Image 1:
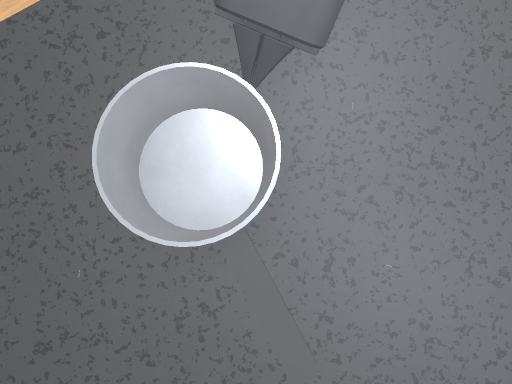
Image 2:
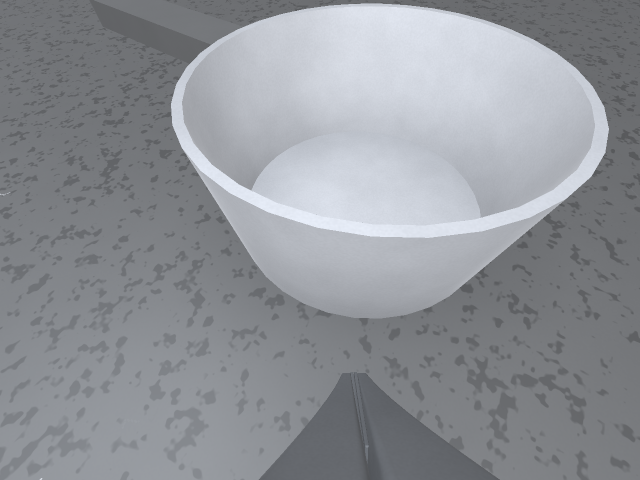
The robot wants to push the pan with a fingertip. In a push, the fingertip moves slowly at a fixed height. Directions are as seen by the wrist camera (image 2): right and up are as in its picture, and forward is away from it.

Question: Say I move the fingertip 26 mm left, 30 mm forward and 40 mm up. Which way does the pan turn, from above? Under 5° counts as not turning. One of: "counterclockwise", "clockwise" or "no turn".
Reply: clockwise

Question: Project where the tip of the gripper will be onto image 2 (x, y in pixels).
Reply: (287, 262)

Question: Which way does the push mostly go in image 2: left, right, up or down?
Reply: up

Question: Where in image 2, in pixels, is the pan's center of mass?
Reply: (353, 161)

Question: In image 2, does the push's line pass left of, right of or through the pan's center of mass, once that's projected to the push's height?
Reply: Left of it
